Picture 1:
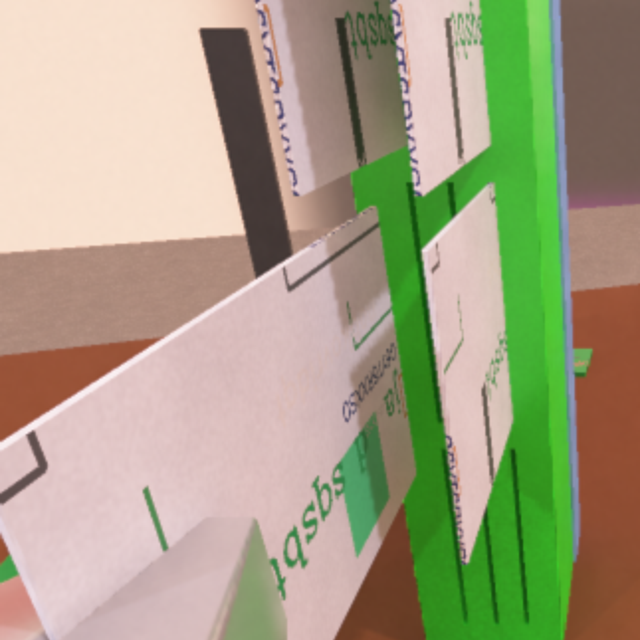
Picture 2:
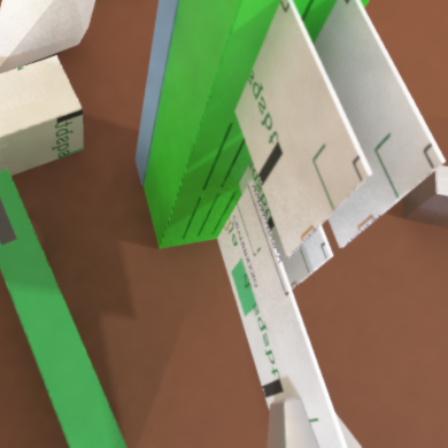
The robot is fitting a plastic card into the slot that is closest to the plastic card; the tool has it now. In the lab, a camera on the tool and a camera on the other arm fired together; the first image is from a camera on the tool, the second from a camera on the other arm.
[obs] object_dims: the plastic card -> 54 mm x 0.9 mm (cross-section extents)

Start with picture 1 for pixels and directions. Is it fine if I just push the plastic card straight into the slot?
Yes. It's lined up and straight, so guide it straight in.

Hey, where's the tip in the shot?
(396, 350)

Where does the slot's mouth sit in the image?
(426, 311)

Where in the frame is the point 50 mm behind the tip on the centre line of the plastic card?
(282, 499)

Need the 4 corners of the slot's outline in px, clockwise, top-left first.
(406, 187), (413, 187), (442, 418), (437, 418)

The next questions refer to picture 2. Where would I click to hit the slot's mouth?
(216, 160)

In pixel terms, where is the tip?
(232, 212)

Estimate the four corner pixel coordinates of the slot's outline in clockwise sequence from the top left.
(229, 124), (232, 124), (205, 188), (202, 189)

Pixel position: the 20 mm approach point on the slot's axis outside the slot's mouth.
(231, 206)

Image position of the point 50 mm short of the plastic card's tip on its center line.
(277, 349)

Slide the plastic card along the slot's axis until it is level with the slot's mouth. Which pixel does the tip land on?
(216, 160)

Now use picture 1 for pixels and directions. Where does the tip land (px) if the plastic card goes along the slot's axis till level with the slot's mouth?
(426, 311)
